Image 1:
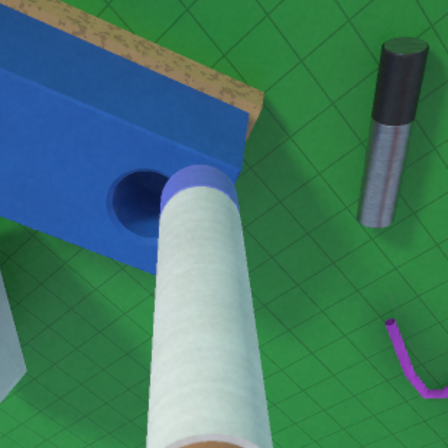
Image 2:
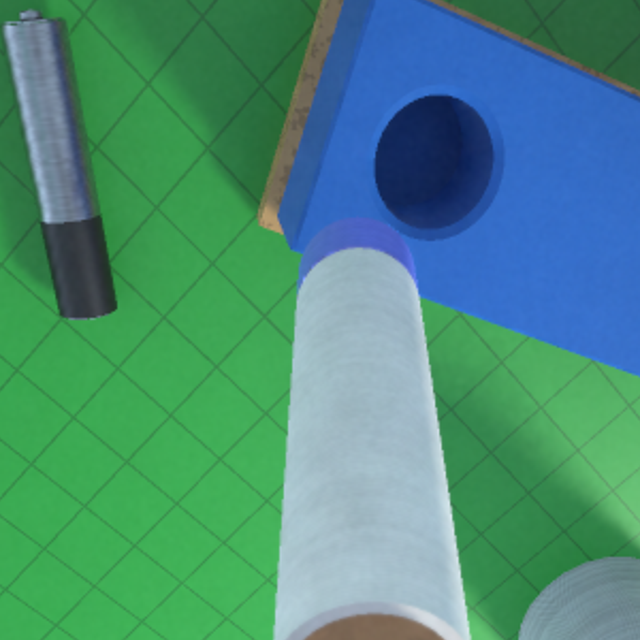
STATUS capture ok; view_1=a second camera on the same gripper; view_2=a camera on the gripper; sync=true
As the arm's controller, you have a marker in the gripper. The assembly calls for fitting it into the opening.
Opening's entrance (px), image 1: [148, 209]
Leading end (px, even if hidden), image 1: [199, 201]
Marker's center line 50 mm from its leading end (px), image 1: [204, 334]
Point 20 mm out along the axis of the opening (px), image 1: [134, 259]
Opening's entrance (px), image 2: [435, 165]
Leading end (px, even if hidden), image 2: [356, 275]
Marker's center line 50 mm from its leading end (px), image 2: [364, 465]
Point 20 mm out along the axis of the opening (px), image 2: [467, 188]
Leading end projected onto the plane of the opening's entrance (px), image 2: [343, 252]
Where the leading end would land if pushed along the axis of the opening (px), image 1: [206, 166]

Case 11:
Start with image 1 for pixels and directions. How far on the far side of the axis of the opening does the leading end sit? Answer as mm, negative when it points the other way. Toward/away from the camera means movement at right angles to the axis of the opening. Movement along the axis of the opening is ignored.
-14

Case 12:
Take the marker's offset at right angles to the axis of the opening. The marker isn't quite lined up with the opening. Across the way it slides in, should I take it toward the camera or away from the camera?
away

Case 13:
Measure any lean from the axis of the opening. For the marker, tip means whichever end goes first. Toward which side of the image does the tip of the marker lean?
Left

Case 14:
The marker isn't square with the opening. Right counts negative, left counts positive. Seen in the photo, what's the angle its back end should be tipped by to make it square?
5°

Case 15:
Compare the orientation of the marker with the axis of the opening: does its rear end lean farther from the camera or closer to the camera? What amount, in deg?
Closer, 10°

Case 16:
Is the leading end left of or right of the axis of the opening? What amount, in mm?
Right, 11 mm

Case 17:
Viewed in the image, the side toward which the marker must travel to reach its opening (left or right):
Left
